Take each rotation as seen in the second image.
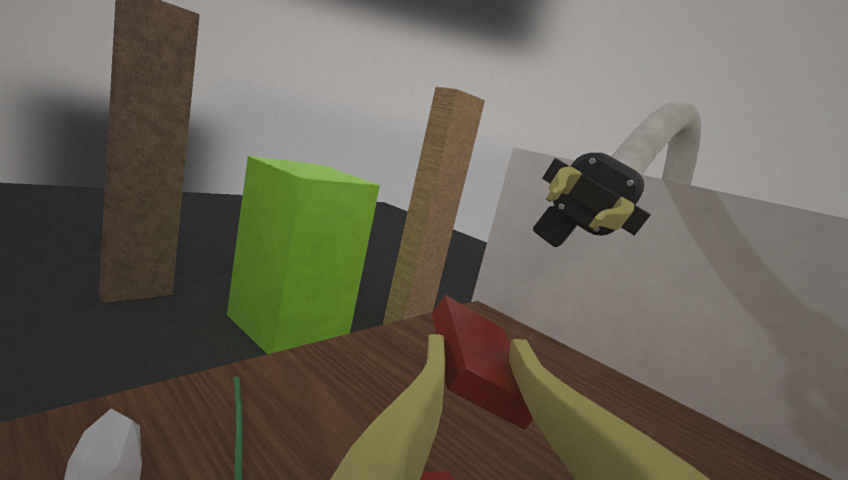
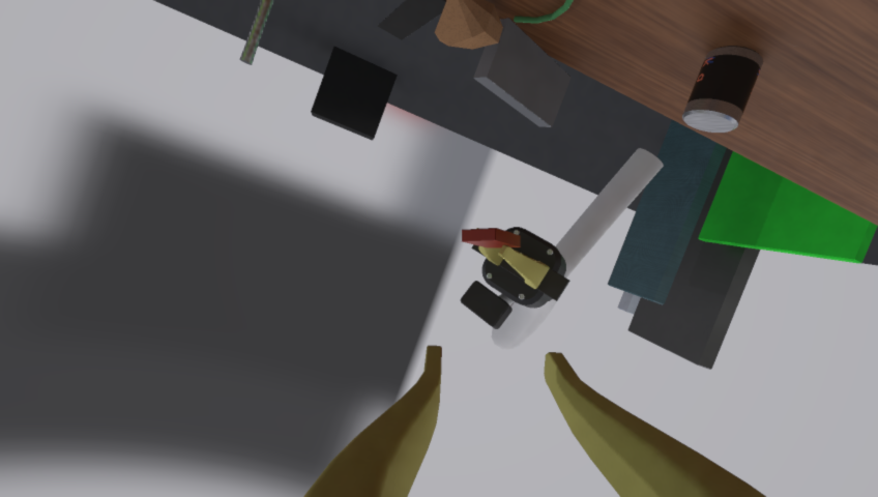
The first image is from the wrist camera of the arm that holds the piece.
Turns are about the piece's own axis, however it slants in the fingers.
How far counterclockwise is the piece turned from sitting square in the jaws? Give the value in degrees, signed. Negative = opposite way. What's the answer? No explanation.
31
